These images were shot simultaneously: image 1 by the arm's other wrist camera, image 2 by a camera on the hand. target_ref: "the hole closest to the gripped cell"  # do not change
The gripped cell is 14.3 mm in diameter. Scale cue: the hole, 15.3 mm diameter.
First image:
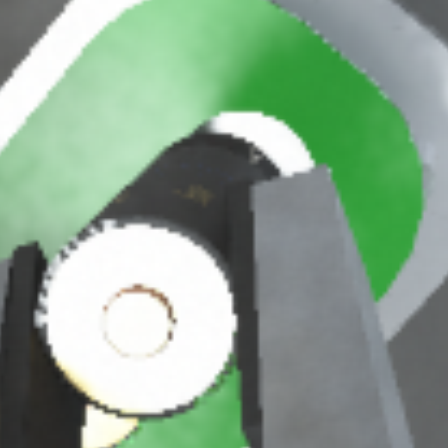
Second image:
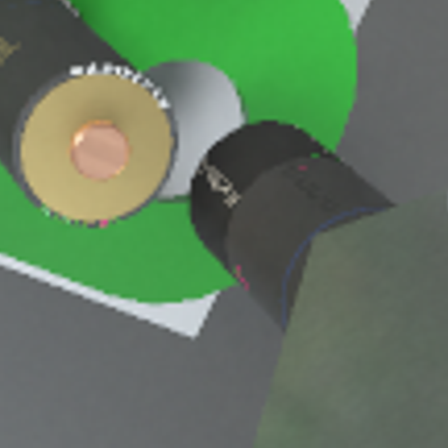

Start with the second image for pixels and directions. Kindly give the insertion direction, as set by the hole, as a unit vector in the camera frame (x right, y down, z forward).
[-0.42, -0.39, 0.82]
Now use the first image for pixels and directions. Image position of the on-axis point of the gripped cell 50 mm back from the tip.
[139, 320]
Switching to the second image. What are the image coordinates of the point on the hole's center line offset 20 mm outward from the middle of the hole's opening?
[245, 195]
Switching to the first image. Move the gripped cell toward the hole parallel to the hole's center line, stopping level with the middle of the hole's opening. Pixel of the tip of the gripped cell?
[238, 174]
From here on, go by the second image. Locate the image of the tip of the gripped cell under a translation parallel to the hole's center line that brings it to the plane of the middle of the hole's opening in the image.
[187, 126]
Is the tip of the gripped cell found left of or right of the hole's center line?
Right
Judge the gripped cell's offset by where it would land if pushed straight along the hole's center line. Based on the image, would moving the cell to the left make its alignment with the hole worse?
No
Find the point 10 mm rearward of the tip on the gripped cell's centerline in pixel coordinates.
[300, 231]
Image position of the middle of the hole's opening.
[178, 132]
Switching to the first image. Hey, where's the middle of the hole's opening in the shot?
[241, 185]
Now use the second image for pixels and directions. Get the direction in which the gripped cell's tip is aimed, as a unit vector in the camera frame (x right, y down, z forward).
[-0.43, -0.41, 0.81]
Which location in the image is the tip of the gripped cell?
[260, 193]
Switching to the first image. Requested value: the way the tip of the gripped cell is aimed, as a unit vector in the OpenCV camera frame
[0.14, -0.19, 0.97]
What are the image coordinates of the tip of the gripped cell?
[214, 207]
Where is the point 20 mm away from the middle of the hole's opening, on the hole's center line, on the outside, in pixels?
[219, 216]
